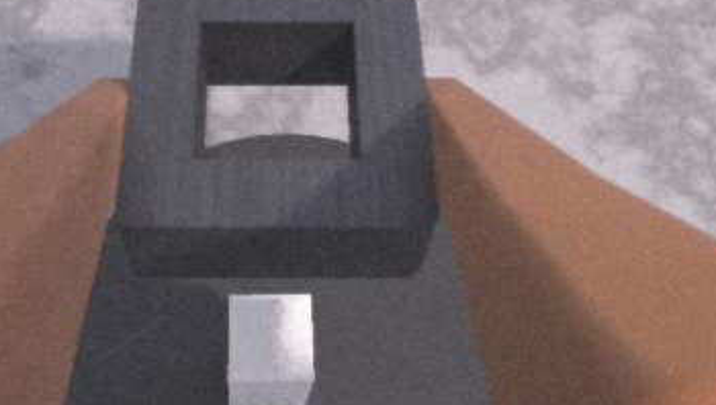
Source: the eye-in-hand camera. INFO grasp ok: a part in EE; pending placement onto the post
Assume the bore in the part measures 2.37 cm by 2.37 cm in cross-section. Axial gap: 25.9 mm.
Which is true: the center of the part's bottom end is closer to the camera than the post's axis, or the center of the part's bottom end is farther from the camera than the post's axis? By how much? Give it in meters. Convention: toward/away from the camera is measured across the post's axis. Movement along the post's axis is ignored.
0.0235 m farther
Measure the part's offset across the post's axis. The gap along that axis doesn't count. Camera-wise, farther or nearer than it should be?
Farther
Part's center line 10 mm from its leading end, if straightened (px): (279, 121)
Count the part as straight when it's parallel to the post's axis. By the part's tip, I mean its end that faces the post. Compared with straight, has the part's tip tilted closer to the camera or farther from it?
Closer to the camera.
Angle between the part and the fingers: 55°
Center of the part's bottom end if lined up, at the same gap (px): (275, 292)
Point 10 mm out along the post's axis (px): (272, 320)
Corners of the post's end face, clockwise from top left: (234, 299), (305, 298), (307, 372), (234, 373)
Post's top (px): (270, 335)
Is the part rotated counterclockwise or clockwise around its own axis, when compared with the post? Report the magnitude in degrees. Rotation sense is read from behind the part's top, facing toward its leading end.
1° clockwise
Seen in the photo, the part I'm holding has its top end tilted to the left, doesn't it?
Yes
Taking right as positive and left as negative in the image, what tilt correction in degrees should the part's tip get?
-2°
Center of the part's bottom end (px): (277, 147)
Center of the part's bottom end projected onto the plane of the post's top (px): (271, 205)
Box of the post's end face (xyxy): [234, 298, 307, 373]
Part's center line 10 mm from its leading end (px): (277, 117)
